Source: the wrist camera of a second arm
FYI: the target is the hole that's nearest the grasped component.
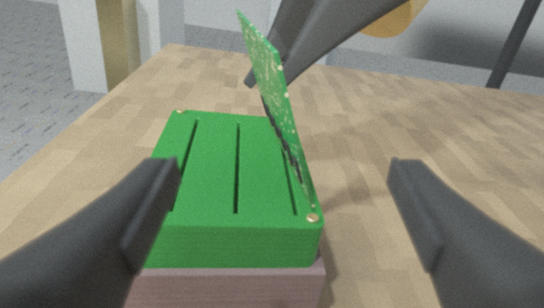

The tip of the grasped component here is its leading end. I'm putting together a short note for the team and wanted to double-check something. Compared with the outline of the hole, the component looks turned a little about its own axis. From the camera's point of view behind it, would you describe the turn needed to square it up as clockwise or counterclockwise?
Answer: Clockwise

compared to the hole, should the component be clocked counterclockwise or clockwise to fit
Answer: clockwise

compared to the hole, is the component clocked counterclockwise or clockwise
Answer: counterclockwise

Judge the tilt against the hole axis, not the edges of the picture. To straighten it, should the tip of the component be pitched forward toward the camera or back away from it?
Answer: The tip should be pitched forward toward the camera.

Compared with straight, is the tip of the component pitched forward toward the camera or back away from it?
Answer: The tip is pitched back away from the camera.

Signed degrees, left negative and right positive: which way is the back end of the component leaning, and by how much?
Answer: -20°

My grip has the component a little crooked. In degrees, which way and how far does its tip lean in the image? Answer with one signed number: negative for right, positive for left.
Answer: -20°

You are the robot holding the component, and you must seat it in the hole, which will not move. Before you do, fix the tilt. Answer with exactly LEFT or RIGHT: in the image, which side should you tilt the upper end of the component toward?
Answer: RIGHT
